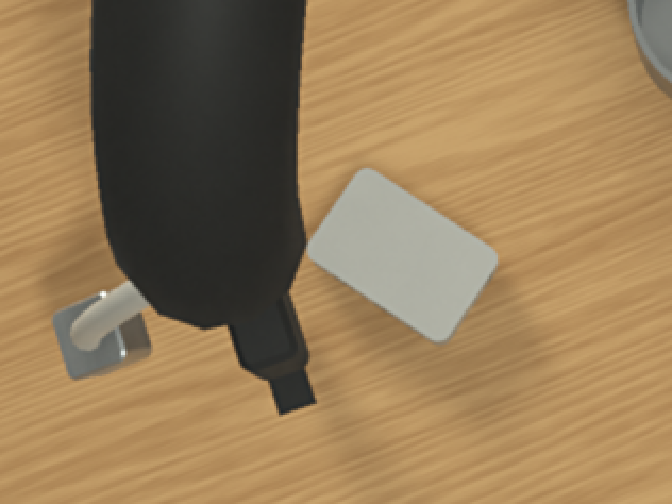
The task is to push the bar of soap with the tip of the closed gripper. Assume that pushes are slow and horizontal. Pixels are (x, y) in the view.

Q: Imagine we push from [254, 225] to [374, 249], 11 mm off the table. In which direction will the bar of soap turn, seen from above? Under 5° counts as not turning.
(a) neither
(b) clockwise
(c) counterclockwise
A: a
